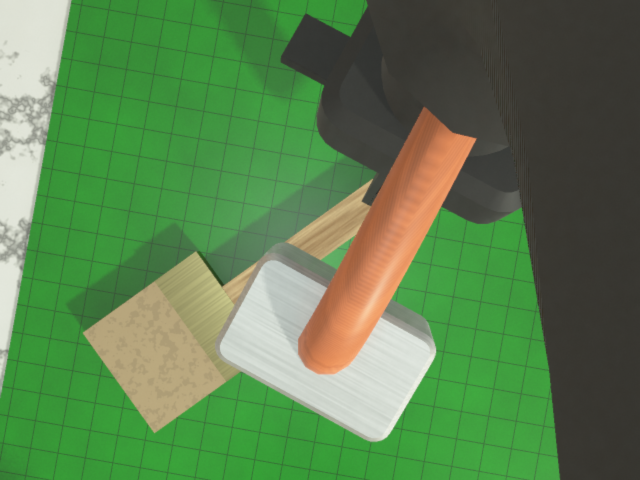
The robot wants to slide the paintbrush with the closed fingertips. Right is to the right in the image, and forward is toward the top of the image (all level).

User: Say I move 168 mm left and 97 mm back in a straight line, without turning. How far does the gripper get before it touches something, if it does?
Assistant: All the way
